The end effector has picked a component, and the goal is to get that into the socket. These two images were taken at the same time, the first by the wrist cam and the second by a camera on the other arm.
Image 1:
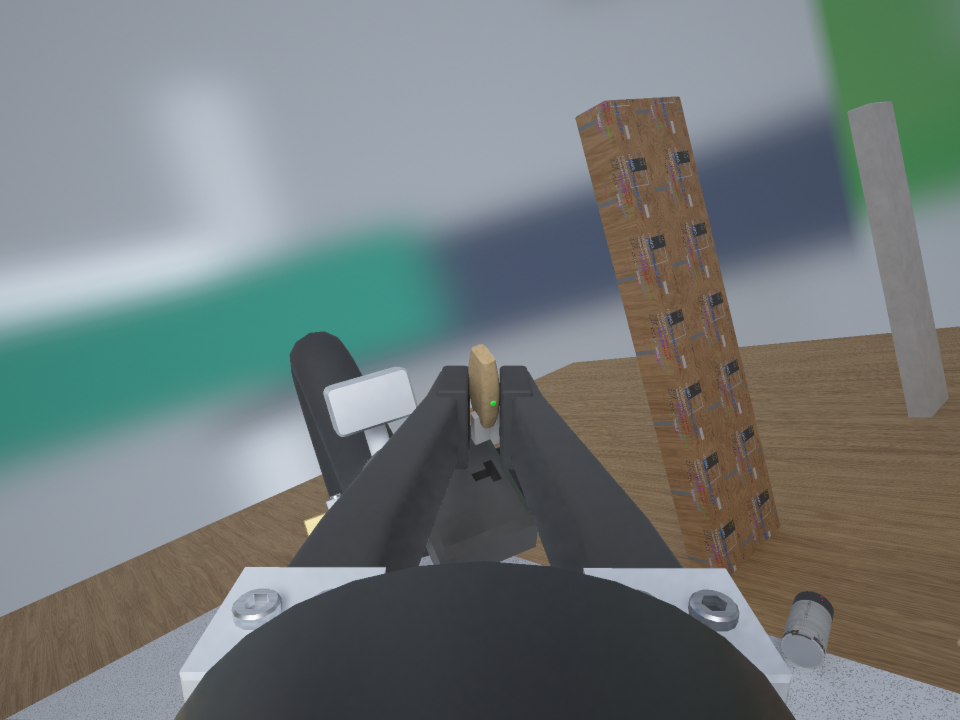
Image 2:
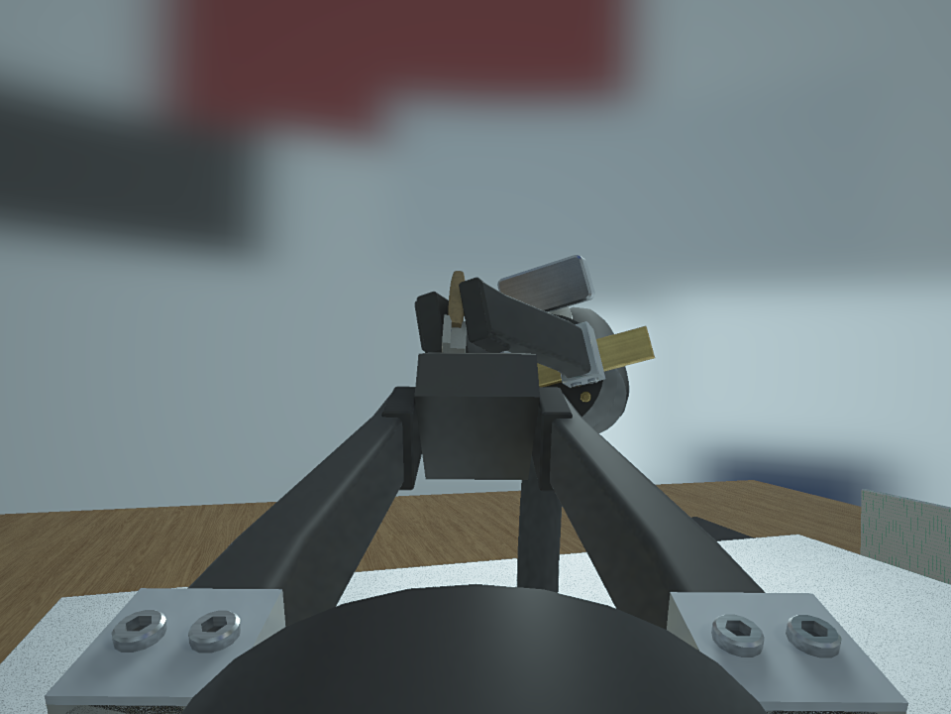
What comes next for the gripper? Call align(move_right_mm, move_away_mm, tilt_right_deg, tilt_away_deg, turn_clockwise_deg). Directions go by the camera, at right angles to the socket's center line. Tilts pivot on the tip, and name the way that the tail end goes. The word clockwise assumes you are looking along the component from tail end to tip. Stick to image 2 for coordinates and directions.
align(-0.1, 0.1, -1, 0, 3)
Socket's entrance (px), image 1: (485, 473)
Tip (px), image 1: (484, 437)
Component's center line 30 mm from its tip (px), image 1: (483, 361)
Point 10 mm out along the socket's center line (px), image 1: (485, 453)
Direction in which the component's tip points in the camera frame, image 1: [0.02, 0.72, 0.69]
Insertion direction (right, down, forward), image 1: [0.00, 0.73, 0.69]
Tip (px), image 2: (453, 350)
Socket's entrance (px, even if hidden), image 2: (451, 395)
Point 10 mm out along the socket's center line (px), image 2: (452, 368)
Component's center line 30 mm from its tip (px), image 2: (458, 283)
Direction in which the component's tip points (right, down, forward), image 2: [-0.02, 0.76, -0.64]
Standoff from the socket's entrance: 17 mm
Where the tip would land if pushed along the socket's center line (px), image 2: (451, 395)
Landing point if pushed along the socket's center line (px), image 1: (484, 473)
